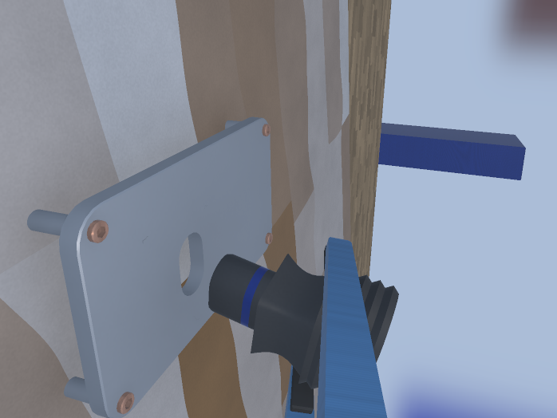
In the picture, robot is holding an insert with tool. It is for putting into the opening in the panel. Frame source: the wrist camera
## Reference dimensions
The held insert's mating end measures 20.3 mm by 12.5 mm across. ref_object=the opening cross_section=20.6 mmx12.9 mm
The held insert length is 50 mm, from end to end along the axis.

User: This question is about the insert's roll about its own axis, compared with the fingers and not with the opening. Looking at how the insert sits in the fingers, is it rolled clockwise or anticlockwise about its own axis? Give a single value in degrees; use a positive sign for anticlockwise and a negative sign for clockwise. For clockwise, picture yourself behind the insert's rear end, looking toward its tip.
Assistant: 10
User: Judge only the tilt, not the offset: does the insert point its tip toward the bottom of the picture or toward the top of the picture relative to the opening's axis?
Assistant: Up
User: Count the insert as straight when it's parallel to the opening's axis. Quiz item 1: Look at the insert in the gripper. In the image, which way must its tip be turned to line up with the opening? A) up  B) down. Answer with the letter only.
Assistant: B
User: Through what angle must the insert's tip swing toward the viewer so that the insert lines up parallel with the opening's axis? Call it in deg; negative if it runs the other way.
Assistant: -8
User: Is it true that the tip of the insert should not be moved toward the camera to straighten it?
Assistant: Yes
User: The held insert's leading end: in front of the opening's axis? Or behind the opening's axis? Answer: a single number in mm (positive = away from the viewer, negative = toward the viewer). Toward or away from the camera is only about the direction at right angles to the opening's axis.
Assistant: -3
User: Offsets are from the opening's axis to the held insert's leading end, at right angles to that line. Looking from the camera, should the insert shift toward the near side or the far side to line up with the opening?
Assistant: Far side
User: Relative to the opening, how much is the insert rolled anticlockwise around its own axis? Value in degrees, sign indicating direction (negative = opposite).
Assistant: 14
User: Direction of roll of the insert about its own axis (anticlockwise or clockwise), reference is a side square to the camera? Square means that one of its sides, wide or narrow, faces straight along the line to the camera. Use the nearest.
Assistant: Clockwise
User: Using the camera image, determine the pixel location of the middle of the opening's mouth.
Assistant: (192, 264)
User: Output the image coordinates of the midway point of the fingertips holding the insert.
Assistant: (318, 304)
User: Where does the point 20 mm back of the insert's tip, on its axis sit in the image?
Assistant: (280, 308)
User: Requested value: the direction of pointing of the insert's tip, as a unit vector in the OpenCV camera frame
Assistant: [-0.92, -0.34, 0.18]
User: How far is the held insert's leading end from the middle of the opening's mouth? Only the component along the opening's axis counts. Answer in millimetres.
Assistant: 12 mm
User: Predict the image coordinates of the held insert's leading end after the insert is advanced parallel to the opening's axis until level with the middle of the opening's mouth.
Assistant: (184, 274)
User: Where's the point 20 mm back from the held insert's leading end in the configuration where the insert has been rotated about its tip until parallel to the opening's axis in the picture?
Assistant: (282, 294)
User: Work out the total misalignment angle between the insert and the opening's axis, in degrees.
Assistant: 14
